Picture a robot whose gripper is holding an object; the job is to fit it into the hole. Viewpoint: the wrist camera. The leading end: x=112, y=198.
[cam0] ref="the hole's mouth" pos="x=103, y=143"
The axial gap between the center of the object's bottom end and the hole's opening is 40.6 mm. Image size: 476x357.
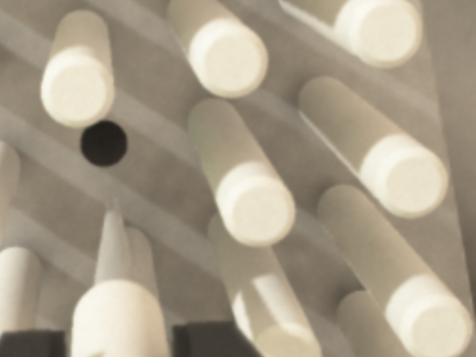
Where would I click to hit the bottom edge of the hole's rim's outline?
x=103, y=167
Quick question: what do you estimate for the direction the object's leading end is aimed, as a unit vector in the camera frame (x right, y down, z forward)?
[0.01, -0.11, 0.99]
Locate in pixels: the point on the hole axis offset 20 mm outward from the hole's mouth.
x=104, y=169
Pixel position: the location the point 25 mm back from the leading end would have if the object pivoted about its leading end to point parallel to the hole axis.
x=115, y=249
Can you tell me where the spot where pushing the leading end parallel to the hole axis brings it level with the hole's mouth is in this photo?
x=108, y=141
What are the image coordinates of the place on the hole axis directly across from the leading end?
x=106, y=201
